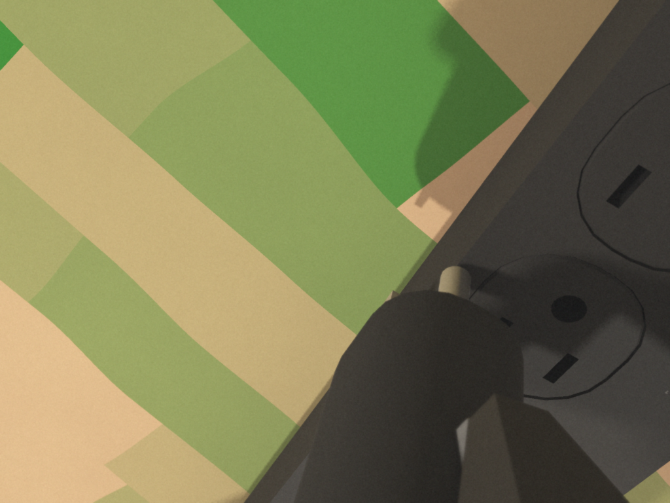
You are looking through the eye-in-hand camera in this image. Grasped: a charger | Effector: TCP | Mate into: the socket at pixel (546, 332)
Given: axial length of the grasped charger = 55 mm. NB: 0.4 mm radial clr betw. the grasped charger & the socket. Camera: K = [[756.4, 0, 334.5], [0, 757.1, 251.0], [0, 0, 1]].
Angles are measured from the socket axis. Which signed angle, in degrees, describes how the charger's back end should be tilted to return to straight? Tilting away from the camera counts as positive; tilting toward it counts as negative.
+2°
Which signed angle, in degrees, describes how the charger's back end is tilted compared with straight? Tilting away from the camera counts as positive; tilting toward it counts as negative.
-2°
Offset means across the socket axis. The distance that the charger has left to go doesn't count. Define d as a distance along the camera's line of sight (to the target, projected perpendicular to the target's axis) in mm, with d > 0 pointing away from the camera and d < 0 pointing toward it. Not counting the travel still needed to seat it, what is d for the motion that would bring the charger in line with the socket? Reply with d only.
5.0
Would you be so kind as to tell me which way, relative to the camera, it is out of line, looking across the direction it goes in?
Toward the camera
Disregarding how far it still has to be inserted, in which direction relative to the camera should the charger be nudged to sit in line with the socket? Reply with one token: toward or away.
away
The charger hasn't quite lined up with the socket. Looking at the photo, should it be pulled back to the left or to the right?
It should be pulled back to the right.
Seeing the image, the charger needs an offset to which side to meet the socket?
The right
